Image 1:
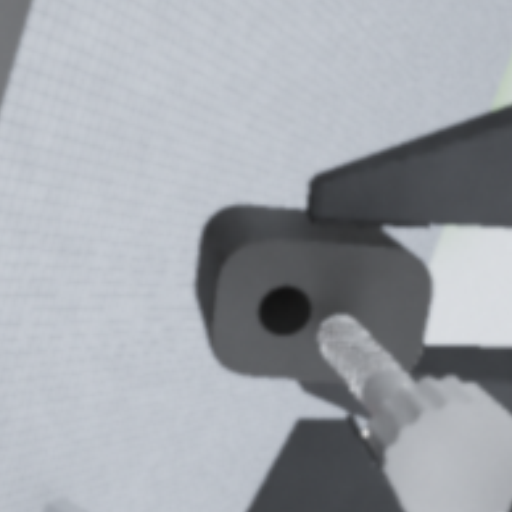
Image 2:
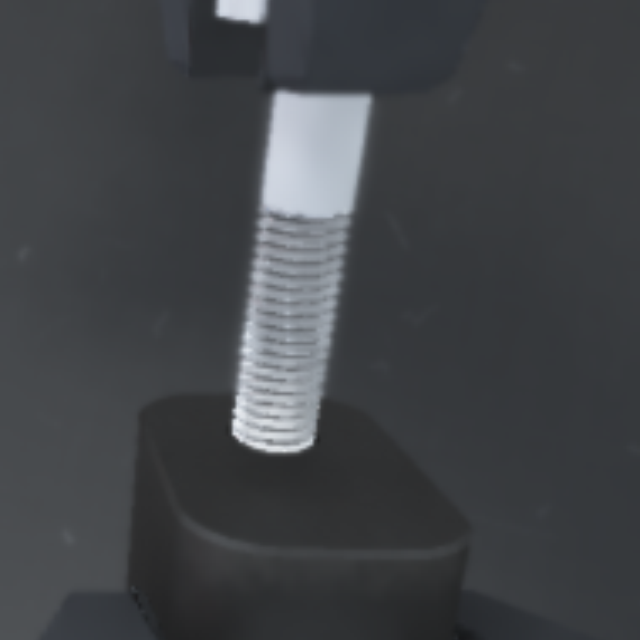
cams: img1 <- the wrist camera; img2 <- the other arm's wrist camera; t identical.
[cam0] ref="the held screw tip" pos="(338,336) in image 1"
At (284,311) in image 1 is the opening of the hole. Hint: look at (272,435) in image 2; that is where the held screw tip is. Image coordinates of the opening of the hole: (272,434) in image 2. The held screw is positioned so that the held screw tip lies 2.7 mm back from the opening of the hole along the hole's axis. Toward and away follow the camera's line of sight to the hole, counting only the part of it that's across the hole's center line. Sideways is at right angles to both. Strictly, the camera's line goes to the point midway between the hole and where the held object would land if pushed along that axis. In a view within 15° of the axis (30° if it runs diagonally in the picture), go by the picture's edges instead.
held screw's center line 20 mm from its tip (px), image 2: (311,167)
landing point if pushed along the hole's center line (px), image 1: (333,328)
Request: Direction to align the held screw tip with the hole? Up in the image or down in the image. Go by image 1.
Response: up
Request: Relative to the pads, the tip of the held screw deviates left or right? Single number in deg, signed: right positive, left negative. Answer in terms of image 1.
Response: -5
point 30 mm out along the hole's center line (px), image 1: (342,410)
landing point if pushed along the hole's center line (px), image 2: (268,468)
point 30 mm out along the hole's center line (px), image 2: (318,46)
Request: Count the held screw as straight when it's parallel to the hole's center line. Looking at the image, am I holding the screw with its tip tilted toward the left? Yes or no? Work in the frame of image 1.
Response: Yes
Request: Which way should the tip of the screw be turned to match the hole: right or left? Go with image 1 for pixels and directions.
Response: Right
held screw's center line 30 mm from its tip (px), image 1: (433,445)
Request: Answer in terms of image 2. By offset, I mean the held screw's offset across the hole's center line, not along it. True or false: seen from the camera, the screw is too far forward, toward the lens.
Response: True
